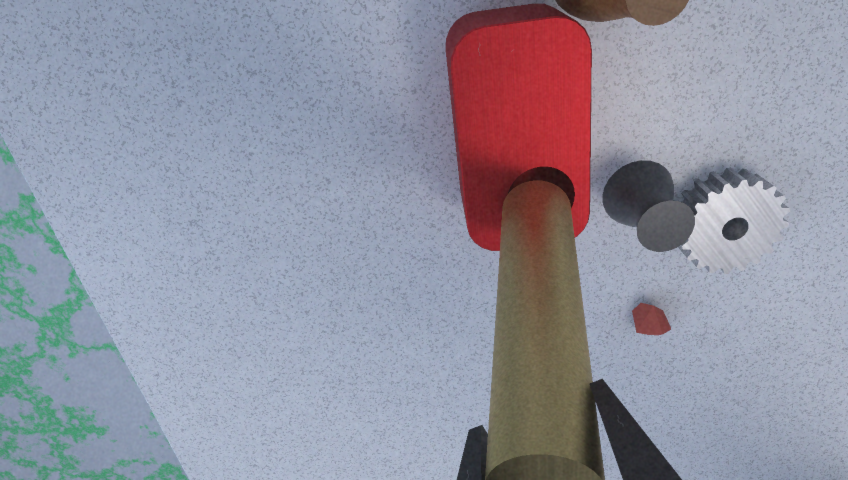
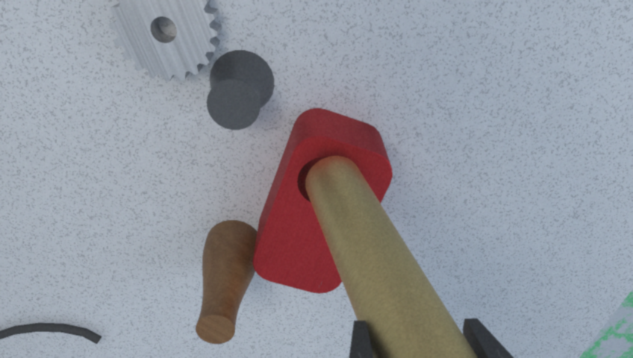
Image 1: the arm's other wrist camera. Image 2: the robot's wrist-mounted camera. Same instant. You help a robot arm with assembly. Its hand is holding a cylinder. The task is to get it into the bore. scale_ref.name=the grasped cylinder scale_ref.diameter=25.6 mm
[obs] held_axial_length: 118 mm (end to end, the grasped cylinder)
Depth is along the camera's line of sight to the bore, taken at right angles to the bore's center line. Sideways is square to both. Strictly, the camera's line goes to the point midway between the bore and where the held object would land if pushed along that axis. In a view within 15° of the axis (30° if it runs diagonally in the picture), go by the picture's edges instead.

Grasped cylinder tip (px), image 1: (536, 210)
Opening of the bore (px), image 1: (540, 198)
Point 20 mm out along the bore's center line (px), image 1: (551, 221)
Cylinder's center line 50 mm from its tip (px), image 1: (538, 292)
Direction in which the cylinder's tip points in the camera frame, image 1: [0.14, -0.55, 0.82]
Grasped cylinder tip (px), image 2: (333, 181)
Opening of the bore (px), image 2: (325, 181)
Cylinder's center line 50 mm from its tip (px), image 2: (364, 244)
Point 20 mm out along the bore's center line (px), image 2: (326, 204)
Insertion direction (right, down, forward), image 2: [-0.02, -0.48, 0.88]
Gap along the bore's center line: 3 mm
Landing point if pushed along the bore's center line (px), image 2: (332, 177)
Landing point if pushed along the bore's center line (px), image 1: (534, 206)

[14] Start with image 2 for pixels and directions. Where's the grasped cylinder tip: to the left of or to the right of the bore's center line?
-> Right

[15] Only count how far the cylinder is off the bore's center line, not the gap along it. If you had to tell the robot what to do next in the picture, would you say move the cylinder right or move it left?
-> I'd say move it left.

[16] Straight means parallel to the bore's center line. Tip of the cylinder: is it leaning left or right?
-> Left.

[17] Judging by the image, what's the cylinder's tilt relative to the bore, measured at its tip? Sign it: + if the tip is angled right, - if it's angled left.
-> -11°

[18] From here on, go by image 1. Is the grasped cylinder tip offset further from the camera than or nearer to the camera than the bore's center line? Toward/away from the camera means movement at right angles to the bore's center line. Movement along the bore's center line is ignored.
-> Further
